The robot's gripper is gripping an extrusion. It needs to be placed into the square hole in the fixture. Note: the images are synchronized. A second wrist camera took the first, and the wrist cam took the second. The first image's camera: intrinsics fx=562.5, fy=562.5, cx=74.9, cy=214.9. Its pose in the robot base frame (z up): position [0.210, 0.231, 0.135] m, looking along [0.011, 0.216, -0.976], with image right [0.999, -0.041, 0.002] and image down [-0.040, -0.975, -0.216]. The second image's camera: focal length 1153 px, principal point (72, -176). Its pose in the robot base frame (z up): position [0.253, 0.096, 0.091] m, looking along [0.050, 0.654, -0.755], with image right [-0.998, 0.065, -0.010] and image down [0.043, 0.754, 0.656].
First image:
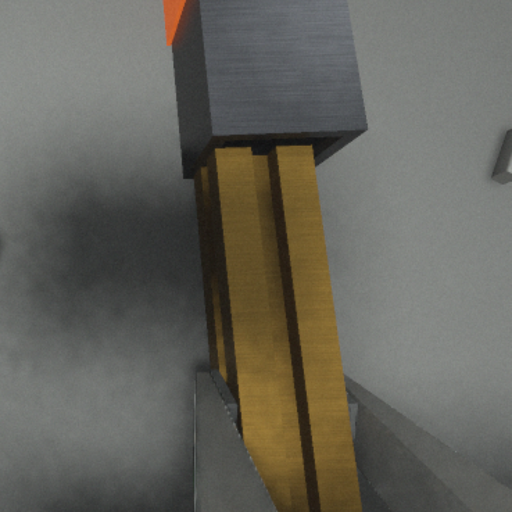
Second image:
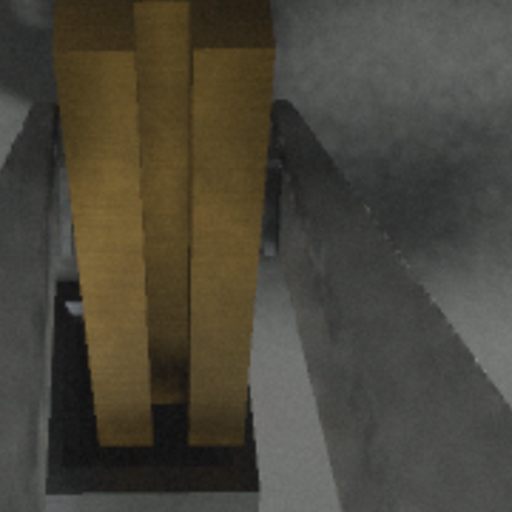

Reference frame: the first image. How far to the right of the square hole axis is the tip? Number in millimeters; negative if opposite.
-3.6
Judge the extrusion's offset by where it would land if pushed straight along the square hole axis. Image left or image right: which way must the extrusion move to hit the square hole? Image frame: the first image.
Image right
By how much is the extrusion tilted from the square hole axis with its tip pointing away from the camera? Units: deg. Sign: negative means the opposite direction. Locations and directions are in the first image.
0
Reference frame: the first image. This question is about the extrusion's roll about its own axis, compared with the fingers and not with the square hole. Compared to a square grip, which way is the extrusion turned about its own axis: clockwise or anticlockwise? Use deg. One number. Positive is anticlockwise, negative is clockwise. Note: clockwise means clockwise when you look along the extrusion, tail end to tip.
-1
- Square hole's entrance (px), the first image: (264, 157)
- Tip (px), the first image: (248, 162)
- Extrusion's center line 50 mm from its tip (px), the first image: (274, 397)
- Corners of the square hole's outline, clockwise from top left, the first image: (229, 142), (334, 138), (294, 169), (205, 173)
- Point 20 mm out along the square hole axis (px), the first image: (275, 246)
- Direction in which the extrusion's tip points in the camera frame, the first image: [-0.04, -0.98, 0.22]
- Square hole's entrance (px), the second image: (144, 379)
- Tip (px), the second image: (168, 372)
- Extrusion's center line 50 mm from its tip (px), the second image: (164, 183)
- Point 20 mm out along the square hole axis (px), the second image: (140, 314)
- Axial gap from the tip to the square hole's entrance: 0.7 mm
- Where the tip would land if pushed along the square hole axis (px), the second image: (168, 374)
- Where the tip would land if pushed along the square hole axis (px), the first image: (247, 158)
